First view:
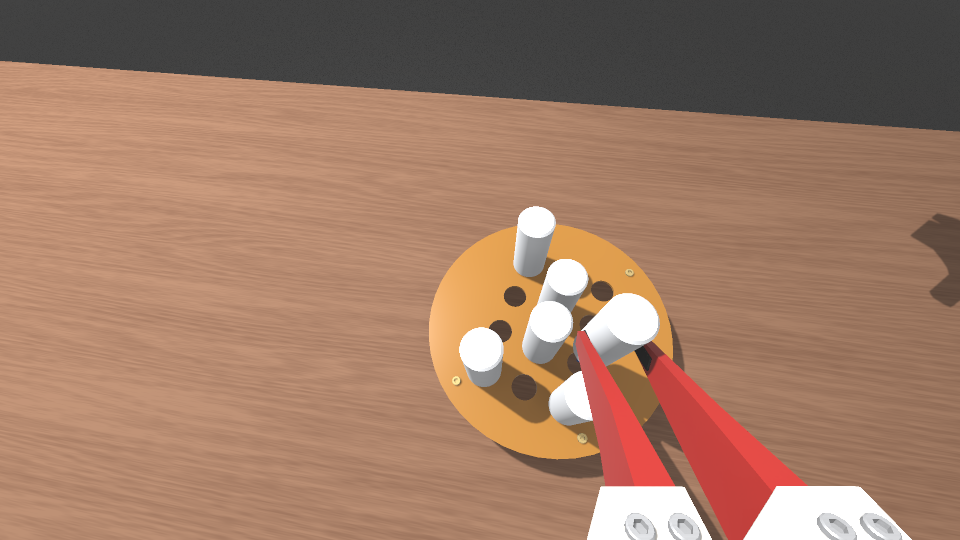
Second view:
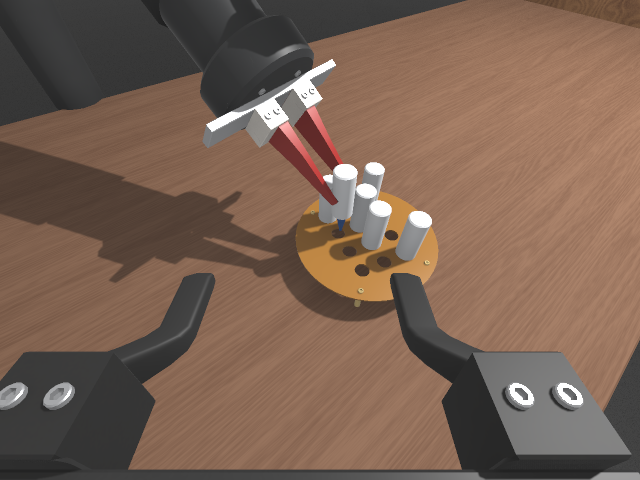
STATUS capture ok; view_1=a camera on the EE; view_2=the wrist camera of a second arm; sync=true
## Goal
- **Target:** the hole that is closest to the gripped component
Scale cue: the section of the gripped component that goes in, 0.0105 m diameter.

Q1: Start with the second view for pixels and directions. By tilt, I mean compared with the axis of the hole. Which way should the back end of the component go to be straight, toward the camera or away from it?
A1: Away from the camera, by 2°.
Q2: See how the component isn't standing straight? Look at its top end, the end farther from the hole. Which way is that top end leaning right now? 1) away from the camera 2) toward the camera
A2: 2
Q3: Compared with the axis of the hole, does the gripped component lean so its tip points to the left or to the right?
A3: right
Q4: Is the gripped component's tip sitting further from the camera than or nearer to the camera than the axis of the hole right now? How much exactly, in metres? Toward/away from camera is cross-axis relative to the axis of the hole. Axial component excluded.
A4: further, 0.0005 m
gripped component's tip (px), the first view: (578, 360)
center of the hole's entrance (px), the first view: (579, 363)
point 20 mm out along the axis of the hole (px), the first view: (589, 355)
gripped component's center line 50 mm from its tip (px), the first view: (613, 333)
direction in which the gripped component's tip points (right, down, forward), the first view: [0.00, 0.43, 0.90]
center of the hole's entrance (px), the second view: (338, 233)
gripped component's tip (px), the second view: (340, 230)
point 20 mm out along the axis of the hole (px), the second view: (340, 218)
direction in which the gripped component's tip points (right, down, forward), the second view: [0.01, 0.59, 0.80]
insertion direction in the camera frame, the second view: [-0.03, 0.62, 0.79]
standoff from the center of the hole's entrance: 0.0040 m
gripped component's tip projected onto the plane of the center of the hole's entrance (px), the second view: (340, 232)
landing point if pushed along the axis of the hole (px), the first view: (576, 361)
